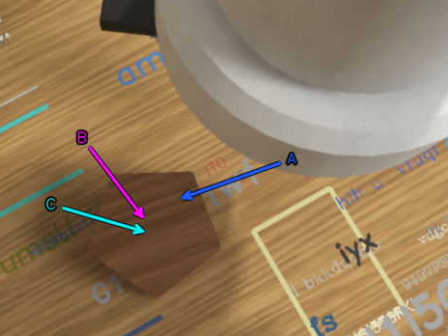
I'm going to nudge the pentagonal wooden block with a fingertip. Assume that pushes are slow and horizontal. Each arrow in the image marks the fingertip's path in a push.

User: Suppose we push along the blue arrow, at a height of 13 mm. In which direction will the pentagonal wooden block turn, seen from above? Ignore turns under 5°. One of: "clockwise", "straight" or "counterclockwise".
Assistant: counterclockwise
